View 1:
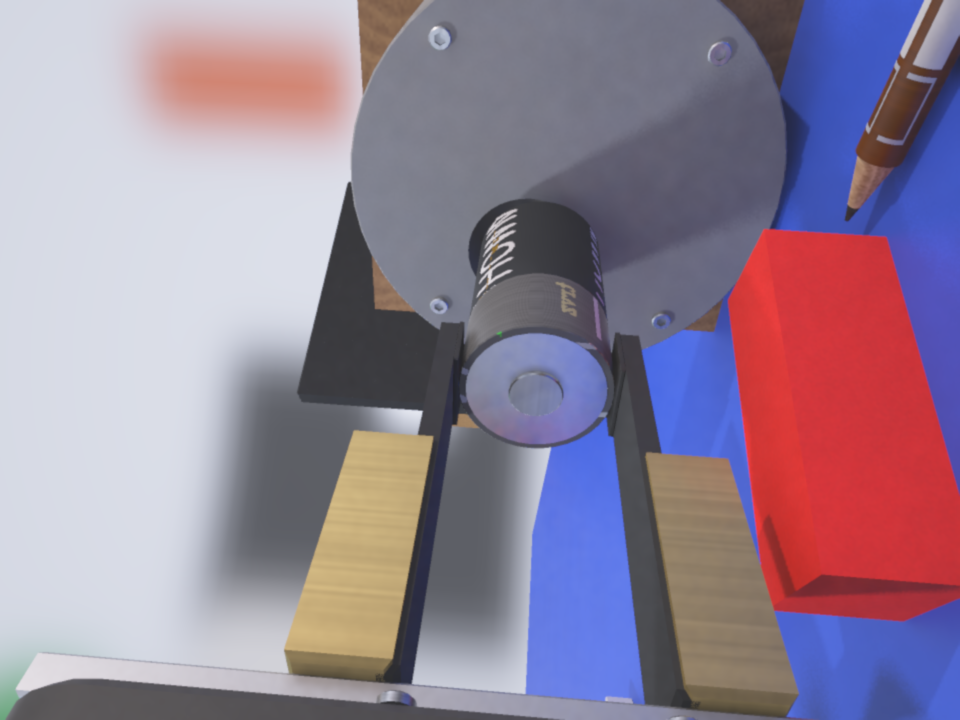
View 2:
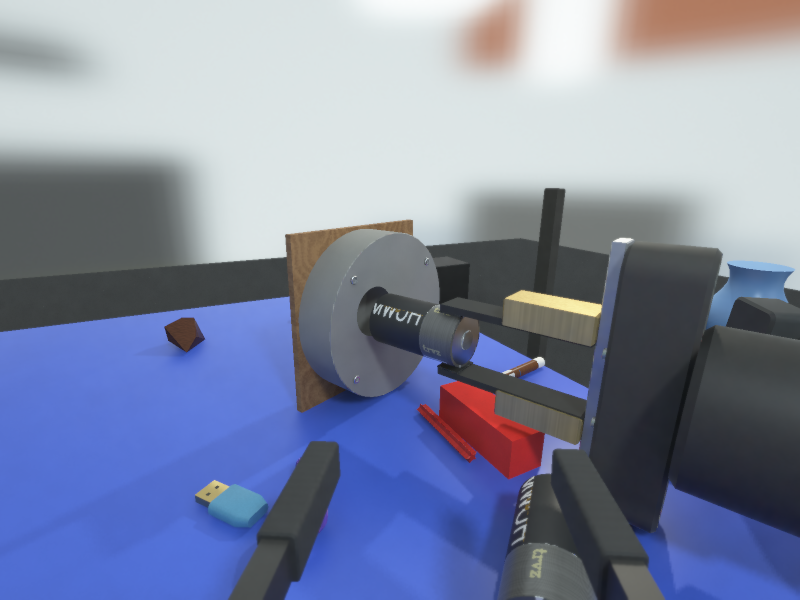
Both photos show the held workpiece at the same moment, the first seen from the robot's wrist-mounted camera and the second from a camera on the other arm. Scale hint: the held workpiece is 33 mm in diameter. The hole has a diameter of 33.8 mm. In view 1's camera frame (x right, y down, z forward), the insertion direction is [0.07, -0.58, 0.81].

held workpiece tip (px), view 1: (539, 256)
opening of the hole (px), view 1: (526, 253)
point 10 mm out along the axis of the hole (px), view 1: (525, 270)
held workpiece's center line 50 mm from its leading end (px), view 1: (536, 361)
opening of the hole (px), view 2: (374, 311)
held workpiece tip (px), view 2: (385, 317)
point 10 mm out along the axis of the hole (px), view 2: (386, 314)
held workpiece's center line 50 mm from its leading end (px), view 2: (449, 335)
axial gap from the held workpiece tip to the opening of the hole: 7 mm
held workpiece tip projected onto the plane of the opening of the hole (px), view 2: (377, 315)
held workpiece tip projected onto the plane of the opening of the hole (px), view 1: (539, 244)
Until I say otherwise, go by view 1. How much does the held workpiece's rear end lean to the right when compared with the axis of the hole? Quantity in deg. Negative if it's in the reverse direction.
-1
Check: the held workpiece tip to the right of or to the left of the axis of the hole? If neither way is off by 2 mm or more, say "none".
right
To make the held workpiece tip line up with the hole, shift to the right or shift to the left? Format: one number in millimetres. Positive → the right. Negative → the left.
-4
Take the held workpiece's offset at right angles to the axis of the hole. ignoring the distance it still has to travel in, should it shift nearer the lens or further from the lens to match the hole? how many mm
further from the lens, 3 mm
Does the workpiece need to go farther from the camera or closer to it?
Farther from the camera, by 3 mm.
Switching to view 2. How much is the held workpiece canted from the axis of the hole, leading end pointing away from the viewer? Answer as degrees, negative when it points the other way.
0
